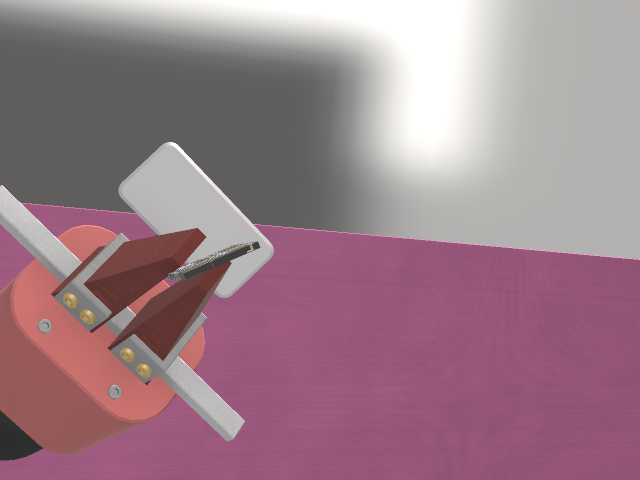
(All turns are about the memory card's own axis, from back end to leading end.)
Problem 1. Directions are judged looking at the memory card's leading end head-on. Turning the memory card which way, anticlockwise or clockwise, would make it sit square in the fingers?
Anticlockwise

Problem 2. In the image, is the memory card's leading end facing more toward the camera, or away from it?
Toward

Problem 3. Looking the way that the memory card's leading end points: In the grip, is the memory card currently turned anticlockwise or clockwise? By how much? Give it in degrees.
Anticlockwise, 22°
